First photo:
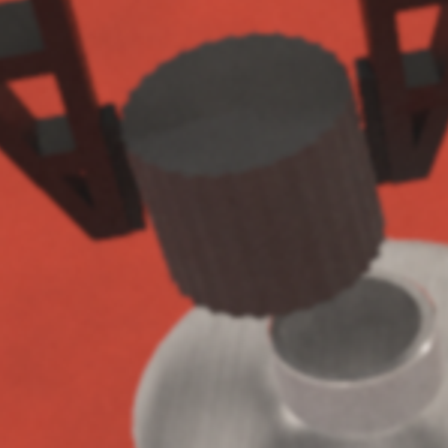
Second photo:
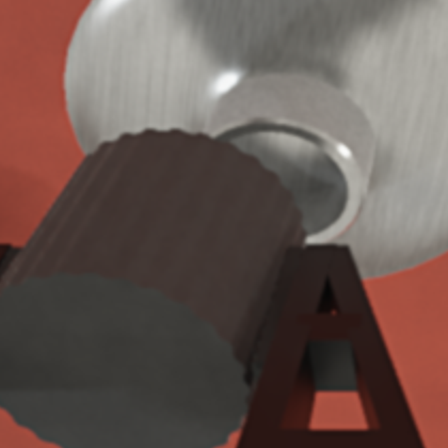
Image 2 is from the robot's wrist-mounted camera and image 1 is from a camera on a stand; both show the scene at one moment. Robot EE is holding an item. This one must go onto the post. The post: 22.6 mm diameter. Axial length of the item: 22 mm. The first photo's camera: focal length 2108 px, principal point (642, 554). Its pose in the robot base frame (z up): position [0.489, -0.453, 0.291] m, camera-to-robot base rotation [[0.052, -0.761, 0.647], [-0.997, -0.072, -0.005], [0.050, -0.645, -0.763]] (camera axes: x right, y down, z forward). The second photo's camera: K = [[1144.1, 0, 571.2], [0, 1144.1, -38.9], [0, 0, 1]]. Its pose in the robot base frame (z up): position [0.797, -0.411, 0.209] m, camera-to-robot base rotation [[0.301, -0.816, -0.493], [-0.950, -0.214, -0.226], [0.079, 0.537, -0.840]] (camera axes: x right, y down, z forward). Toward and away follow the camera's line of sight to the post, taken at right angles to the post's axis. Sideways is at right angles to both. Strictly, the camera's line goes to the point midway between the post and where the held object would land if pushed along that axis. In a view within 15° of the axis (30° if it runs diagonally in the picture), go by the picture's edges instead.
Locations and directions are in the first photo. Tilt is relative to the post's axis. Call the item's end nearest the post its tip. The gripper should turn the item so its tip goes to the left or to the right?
So the tip goes to the left.
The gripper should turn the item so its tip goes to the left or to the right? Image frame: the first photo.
So the tip goes to the left.
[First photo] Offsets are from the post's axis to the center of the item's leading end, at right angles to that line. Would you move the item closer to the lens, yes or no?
Yes
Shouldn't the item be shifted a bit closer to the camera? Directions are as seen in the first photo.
Yes
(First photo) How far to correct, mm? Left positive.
-7.4 mm
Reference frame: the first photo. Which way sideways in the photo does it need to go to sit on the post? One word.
right
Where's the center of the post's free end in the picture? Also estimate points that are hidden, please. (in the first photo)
(351, 323)
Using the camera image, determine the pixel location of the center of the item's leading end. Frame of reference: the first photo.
(277, 244)
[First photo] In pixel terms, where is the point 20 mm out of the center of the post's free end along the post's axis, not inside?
(330, 206)
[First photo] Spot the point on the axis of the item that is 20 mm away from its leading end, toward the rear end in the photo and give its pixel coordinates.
(239, 117)
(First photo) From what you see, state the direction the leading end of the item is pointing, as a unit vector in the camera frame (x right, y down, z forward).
[0.10, 0.66, 0.75]
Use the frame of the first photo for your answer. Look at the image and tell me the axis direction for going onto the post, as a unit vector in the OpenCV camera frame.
[0.03, 0.64, 0.76]
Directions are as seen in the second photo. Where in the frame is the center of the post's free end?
(276, 187)
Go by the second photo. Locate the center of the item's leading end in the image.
(188, 223)
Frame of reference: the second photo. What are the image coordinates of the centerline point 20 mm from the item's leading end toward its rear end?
(119, 357)
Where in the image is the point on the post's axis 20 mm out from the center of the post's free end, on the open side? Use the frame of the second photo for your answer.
(238, 309)
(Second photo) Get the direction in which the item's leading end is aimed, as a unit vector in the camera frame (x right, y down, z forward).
[0.06, -0.49, 0.87]
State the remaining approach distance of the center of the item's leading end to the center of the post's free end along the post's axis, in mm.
11.4 mm
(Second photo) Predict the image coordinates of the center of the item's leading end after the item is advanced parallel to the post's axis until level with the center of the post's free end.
(214, 159)
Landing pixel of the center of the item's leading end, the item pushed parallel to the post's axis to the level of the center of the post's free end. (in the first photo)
(291, 309)
